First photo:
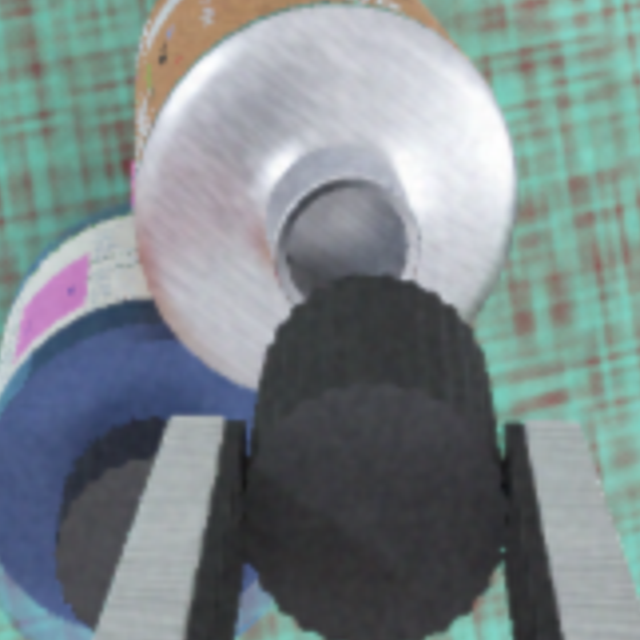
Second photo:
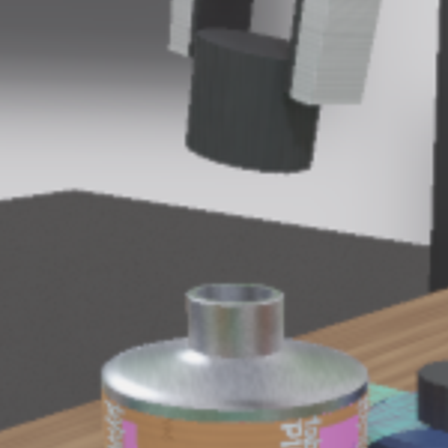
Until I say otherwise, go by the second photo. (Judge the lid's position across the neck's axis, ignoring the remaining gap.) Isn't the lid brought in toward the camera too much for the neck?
No

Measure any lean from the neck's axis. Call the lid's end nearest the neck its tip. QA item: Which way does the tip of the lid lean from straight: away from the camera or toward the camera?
The tip leans 6.1° away from the camera.

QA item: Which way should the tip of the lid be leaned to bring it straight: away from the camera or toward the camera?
The tip should be leaned 6.1° toward the camera.

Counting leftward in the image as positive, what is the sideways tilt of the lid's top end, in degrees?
-7.8°

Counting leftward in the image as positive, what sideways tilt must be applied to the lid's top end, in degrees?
7.8°

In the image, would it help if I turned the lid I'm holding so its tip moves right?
Yes

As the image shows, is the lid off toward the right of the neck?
Yes

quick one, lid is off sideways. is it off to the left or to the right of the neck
to the right

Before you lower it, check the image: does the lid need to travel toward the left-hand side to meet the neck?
Yes
